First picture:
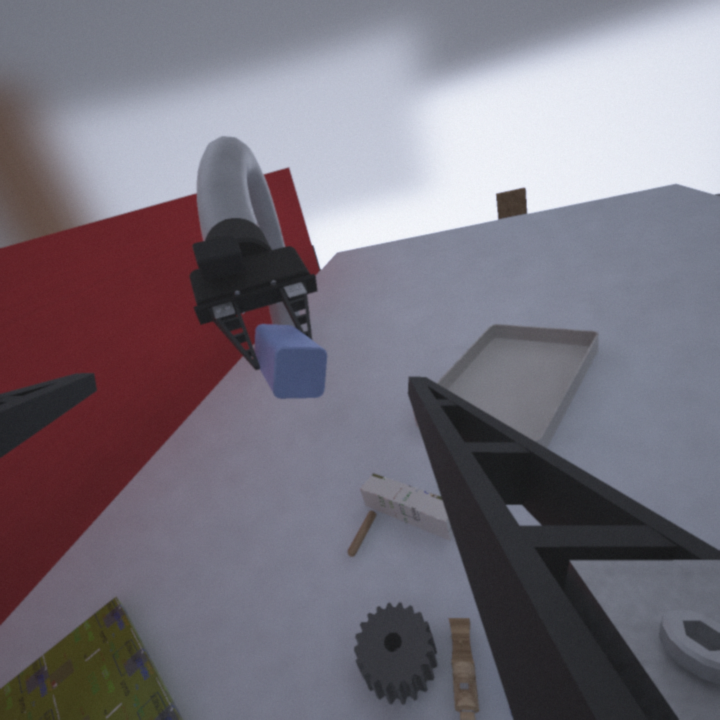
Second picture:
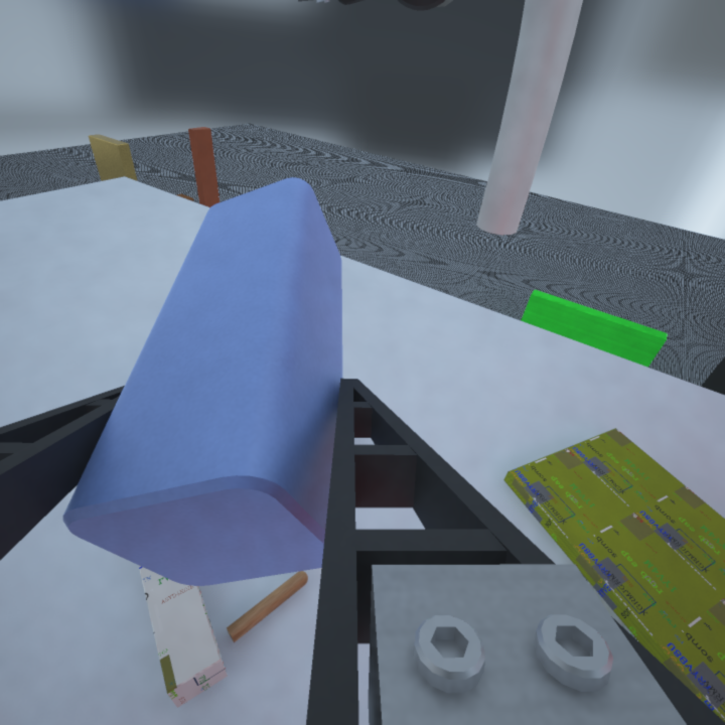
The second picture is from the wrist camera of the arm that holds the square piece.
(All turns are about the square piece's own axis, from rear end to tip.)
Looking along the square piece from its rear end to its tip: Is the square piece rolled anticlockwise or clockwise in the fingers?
anticlockwise
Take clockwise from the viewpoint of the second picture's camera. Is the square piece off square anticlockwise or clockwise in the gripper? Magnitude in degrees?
20 deg anticlockwise
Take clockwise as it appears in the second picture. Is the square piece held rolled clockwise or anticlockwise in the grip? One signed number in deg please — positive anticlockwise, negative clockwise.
+20
